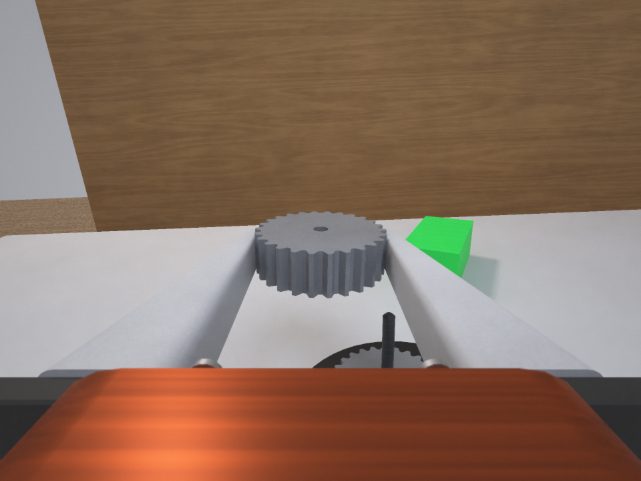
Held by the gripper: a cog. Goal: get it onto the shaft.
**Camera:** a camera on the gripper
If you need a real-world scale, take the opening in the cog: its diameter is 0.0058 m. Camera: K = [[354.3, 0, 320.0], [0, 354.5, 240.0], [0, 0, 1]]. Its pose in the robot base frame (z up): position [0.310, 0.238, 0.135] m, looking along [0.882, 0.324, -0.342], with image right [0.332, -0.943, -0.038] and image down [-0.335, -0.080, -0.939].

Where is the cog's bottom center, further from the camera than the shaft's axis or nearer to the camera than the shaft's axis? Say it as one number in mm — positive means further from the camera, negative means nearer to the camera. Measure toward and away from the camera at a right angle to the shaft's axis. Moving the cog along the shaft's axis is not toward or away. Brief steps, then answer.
Bottom at [320, 266], shaft at [389, 313]
Gap along the axis ≈ 19.7 mm
Pushed straight on, it lands at [322, 309]
Its miss has a component of 3.1 px further from the camera
Scale that way ≈ 1.29 px/mm
Offset = 3.1 / 1.29 = 2.4 mm
So: 2.4

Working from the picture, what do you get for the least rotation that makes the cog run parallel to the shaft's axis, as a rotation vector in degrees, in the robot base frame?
[-3, -1, 0]

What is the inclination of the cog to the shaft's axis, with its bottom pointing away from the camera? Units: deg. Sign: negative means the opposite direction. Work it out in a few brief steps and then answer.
If it were straight, the cog would be seen about 66° from end-on
It's seen about 65° from end-on
Its tail end leans 66 - 65 = 1° nearer to the camera, so its bottom points further from the camera
So: 1

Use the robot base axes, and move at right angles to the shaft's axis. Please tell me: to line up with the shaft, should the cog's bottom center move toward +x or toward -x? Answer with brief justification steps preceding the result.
Move to the right ≈ 27.5 mm, along [0.25, -0.97, 0.00]
Move further from the camera ≈ -2.4 mm, along [0.97, 0.25, 0.00]
x: 27.5 × 0.25 + -2.4 × 0.97 = 4.5 mm
So: +x

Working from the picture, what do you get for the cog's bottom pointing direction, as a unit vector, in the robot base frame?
[-0.01, 0.05, -1.00]

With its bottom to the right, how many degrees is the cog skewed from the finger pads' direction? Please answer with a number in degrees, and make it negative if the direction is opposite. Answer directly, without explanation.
-1

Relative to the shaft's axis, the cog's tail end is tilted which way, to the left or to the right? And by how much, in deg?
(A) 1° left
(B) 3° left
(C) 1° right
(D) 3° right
D

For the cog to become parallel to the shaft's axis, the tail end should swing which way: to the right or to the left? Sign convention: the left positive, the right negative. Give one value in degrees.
3

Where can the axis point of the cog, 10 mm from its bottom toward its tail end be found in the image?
[320, 243]

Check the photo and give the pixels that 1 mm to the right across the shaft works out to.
2.5

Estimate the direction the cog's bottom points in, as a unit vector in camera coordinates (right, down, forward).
[-0.01, 0.94, 0.35]

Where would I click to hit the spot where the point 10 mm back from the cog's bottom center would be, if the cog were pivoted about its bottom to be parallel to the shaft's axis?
[319, 243]

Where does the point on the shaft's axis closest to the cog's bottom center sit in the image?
[390, 269]
